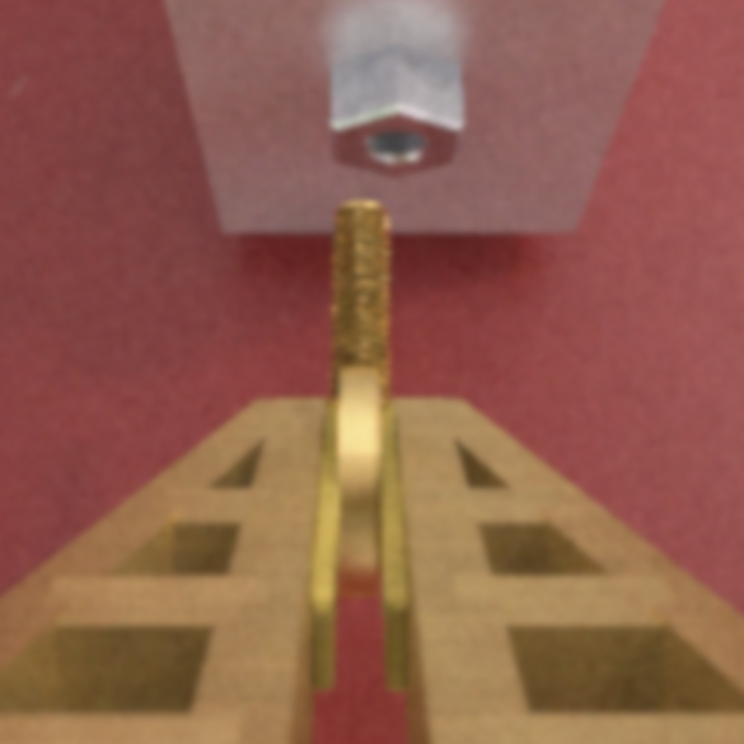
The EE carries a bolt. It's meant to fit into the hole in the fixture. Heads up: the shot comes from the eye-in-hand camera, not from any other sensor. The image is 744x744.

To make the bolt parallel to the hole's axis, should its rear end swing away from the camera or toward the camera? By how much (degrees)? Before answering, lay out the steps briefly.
If it were straight, the bolt would be seen about 64° from end-on
It's seen about 65° from end-on
Its rear end leans 65 - 64 = 1° away from the camera, so its tip points toward the camera
=> 1 degree toward

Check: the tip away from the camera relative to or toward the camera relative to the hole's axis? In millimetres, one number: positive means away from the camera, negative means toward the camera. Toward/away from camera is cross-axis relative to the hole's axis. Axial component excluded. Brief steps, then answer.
Tip at x=361, y=212, hole at x=396, y=147
Gap along the axis ≈ 6.6 mm
Pushed straight in, it lands at x=361, y=131
Its miss has a component of 15.3 px toward the camera
Scale that way ≈ 6.51 px/mm
Offset = 15.3 / 6.51 = 2.4 mm
=> -2.4
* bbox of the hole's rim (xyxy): [368, 133, 423, 160]
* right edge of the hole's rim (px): x=424, y=146
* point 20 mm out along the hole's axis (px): x=401, y=411
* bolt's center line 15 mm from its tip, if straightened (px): x=360, y=426
